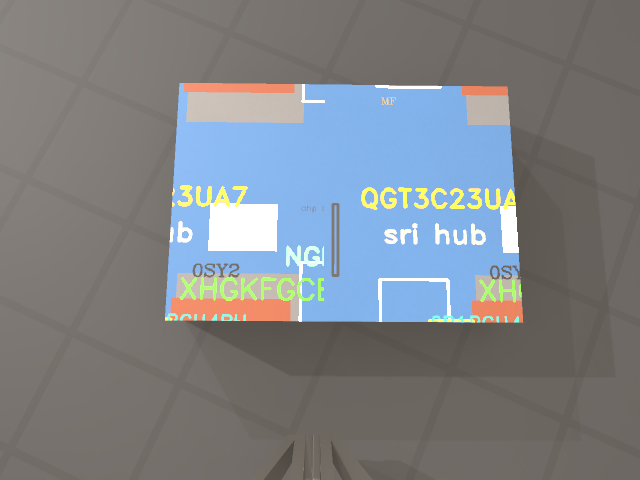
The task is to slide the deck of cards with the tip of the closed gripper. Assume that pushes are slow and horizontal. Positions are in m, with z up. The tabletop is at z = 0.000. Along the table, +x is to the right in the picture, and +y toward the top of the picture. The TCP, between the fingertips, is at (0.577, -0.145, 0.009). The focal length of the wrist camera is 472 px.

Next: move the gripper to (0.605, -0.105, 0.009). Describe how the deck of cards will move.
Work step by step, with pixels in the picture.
The push goes from (312, 443) to (423, 279).
In the picture, it goes mostly up.
The center of mass is at (342, 206).
The push's line passes right of the center of mass.
Pushing up, right of the center of mass, turns it counterclockwise.
Answer: It slides, and turns counterclockwise by about 15° (seen from above).
